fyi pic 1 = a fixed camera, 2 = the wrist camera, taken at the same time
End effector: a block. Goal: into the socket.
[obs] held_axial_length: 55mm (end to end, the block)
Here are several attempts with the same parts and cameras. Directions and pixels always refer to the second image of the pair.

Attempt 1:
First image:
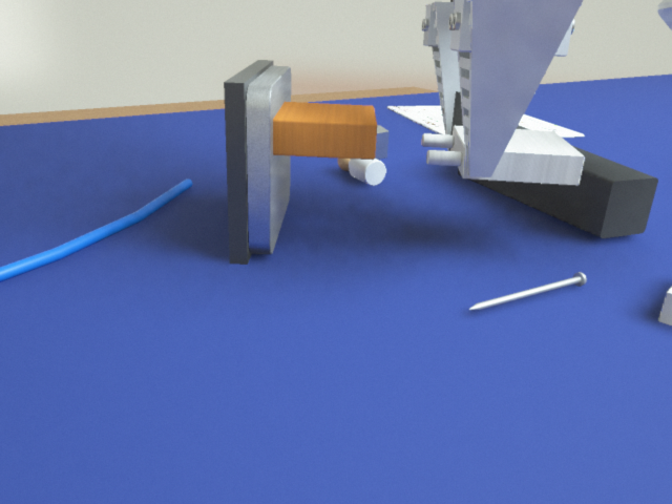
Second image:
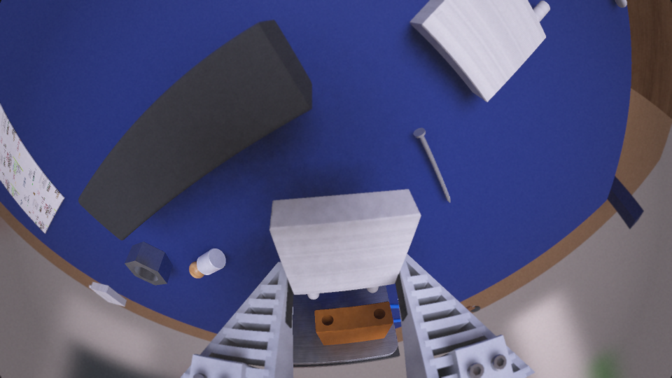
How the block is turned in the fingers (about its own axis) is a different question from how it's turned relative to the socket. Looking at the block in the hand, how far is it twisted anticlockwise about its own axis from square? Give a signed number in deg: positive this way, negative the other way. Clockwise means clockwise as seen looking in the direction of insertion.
4
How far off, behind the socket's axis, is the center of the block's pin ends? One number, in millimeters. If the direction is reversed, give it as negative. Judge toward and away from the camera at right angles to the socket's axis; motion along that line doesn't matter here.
6
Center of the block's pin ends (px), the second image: (343, 291)
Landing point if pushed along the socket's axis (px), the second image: (344, 306)
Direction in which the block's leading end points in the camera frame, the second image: [0.01, 0.75, 0.67]

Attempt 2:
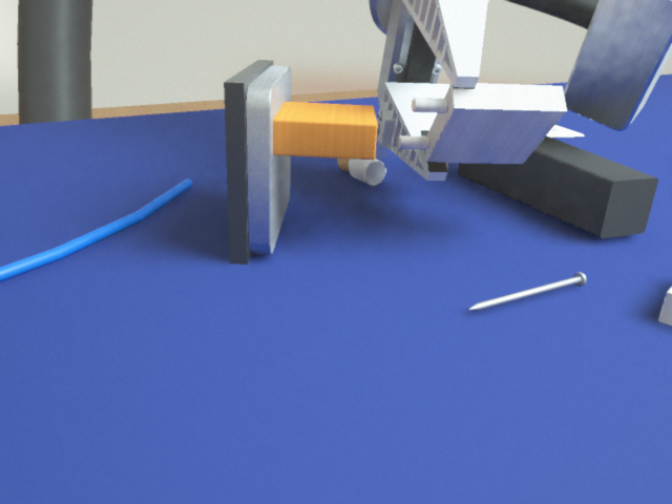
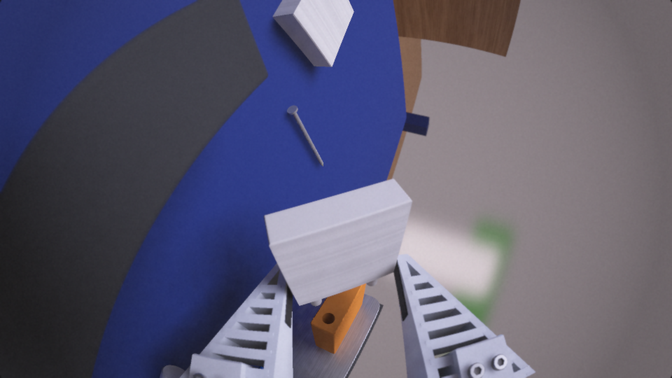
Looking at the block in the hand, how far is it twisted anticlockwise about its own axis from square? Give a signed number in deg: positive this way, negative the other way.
18
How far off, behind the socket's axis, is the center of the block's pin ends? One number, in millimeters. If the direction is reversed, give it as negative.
-3
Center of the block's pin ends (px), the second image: (344, 291)
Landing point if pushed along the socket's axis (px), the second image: (343, 303)
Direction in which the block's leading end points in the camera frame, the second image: [0.05, 0.74, 0.67]
